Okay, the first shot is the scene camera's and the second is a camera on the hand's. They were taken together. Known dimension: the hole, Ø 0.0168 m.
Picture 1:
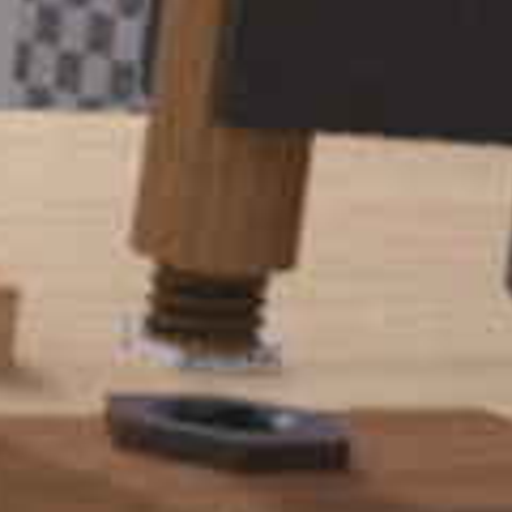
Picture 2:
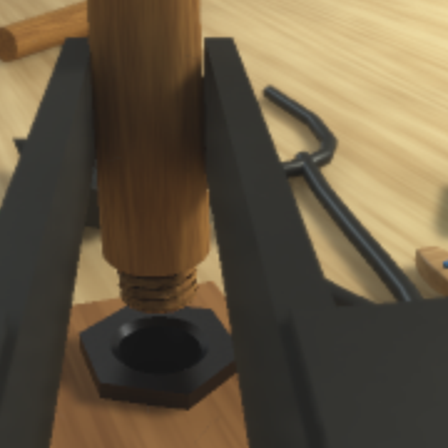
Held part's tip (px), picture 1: (200, 341)
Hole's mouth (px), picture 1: (226, 416)
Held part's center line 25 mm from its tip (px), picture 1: (228, 145)
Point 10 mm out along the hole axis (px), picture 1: (236, 338)
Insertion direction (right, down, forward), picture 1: [-0.09, 0.97, 0.21]
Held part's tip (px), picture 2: (158, 293)
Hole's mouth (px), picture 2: (159, 343)
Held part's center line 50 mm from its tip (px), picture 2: (146, 58)
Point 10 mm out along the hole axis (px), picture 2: (159, 304)
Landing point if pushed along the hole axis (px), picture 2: (158, 330)
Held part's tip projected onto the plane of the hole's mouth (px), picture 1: (191, 414)

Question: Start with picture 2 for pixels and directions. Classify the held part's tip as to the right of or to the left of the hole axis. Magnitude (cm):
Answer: 0.0 cm

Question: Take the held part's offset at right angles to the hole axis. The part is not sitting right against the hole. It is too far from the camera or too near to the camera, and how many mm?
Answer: Too far from the camera, by 5 mm.

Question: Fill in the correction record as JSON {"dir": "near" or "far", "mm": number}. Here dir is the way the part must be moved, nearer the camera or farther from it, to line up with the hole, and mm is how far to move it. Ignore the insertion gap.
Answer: {"dir": "near", "mm": 5}

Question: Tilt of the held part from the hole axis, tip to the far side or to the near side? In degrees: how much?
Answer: 0 deg
